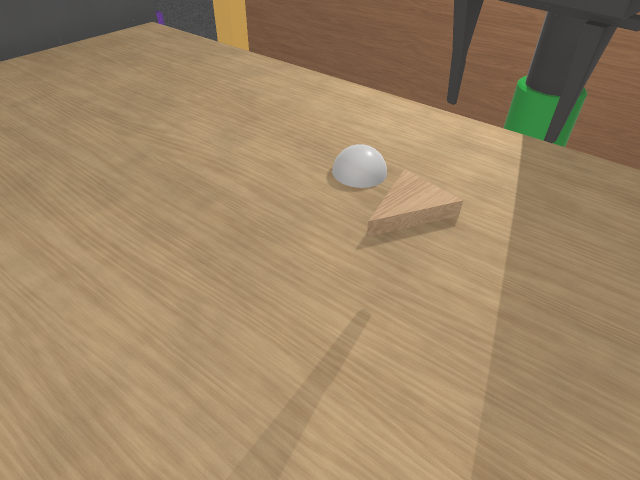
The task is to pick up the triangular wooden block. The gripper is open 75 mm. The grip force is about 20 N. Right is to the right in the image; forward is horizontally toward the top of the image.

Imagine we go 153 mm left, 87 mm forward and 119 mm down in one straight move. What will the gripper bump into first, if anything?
The table
